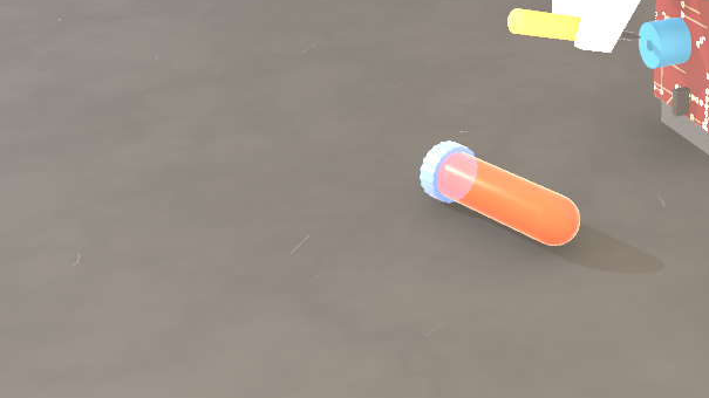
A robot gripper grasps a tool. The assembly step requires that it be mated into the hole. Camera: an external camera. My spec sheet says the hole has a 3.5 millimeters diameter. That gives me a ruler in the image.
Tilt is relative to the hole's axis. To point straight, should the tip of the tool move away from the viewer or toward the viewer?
toward
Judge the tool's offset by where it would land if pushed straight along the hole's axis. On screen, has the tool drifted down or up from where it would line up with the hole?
Up
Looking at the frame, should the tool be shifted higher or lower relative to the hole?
Lower
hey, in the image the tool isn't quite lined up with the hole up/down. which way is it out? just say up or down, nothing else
up
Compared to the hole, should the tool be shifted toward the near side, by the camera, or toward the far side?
Toward the near side, 1.5 mm.
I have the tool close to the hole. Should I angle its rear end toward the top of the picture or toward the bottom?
Bottom
